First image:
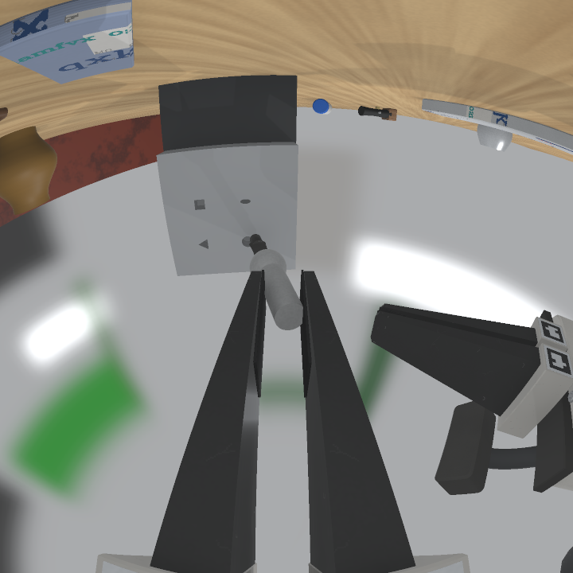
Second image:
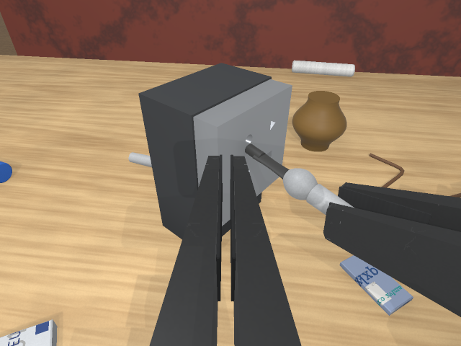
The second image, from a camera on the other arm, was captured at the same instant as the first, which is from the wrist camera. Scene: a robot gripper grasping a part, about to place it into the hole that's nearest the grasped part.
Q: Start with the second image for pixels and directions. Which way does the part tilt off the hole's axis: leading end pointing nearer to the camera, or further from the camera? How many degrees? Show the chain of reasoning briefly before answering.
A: Leading end at [248, 148]
30 mm back along its center line: [293, 179]
If it were straight, that would be at [299, 170]
The difference has a component of 1.0 px nearer to the camera
At about 0.74 px/mm, that's 1.0 / 0.74 = 1.4 mm
Its tail end leans asin(1.4 / 30) = 3° that way, so its leading end points further from the camera
So: Further, 3°
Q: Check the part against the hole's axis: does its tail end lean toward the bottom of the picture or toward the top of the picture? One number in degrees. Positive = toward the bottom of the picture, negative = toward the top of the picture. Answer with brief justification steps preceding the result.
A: Leading end at [248, 148]
30 mm back along its center line: [293, 179]
If it were straight, that would be at [299, 170]
The difference has a component of 10.3 px toward the bottom of the picture
At about 2.13 px/mm, that's 10.3 / 2.13 = 4.8 mm
Its tail end leans asin(4.8 / 30) = 9° that way, so its leading end points toward the top of the picture
So: 9
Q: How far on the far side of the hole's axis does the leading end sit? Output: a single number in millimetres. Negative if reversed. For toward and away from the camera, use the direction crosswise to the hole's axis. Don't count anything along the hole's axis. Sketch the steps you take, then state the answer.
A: The second image: leading end at [248, 148], hole at [249, 139]
The first image: leading end at [255, 239], hole at [247, 241]
Let g be the gap along the axis, d the offset away from the second image's camera, and s the offset downward in the second image
s ≈ 4.2 mm
In the second image it looks 1.5 mm out along the axis: 0.86 g + 0.5 d - 0.01 s = 1.5
In the first image it looks 3.7 mm across the axis (right is positive): -0.84 d + 0.54 s = 3.7
Solving: g = 2.8 mm, d = -1.7 mm
So: -1.7
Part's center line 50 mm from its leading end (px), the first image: [276, 287]
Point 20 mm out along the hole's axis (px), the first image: [247, 261]
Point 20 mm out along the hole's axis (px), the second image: [281, 153]
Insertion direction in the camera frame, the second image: [-0.77, -0.39, 0.51]
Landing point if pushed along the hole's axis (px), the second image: [244, 146]
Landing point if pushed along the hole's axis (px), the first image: [255, 236]
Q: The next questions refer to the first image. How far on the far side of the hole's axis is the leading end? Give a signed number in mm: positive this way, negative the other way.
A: -2.6
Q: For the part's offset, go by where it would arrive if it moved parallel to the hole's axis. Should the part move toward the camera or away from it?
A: away
